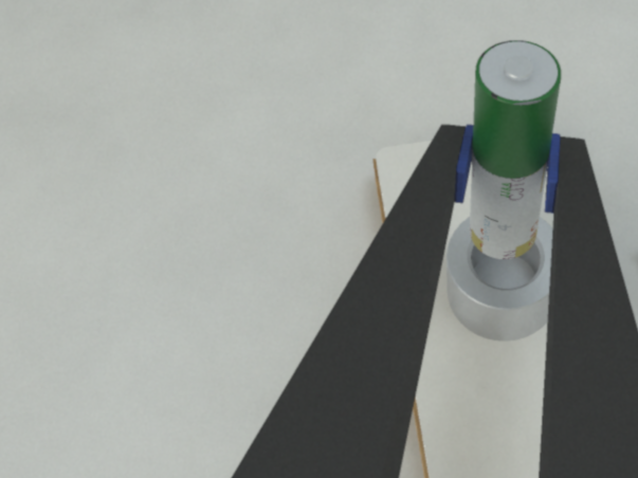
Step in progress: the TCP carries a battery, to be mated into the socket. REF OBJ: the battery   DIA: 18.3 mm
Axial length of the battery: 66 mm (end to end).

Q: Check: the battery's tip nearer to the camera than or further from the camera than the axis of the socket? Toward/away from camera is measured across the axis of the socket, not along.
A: Nearer

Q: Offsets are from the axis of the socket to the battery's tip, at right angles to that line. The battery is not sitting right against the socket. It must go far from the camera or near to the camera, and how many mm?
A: Far from the camera, by 5.0 mm.
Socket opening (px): x=505, y=255
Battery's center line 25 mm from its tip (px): x=508, y=177
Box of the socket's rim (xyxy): [471, 225, 540, 286]
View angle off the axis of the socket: 30°
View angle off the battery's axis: 31°
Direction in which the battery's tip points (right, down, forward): [-0.03, 0.59, 0.81]
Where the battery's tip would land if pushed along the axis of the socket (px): x=499, y=270
